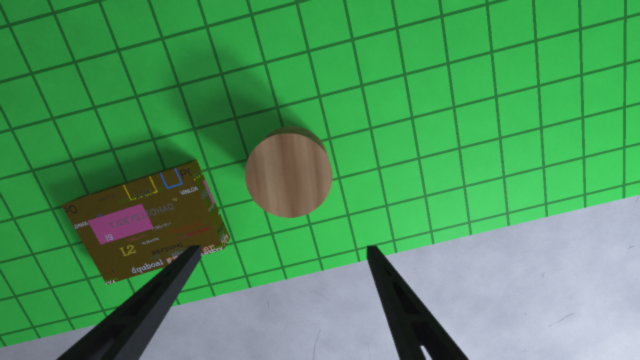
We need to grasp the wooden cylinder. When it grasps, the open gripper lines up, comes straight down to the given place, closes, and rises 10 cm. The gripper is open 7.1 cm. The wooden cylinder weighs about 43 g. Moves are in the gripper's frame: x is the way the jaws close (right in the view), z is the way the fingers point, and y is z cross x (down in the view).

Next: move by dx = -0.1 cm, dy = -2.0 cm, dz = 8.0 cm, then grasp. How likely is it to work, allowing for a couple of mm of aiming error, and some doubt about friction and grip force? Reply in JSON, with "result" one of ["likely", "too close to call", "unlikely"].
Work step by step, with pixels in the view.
Open fingertips: (236, 164) and (345, 165)
Their height above the table: 0.7 cm
Way in: clear.
The fingers overlap it by 3.2 cm from their tips.
Width at the pads: 4.8 cm
Once gripped, the pads press on it head-on.
Weight: about 43 g
Center of mass: (290, 169), 0.1 cm horizontally from the middle of where it's gripped
The pads can hold that.
Answer: {"result": "likely"}

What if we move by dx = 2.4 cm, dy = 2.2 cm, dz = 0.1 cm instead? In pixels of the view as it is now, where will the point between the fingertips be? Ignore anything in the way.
(339, 293)

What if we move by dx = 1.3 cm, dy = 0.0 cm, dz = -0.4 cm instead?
(314, 255)
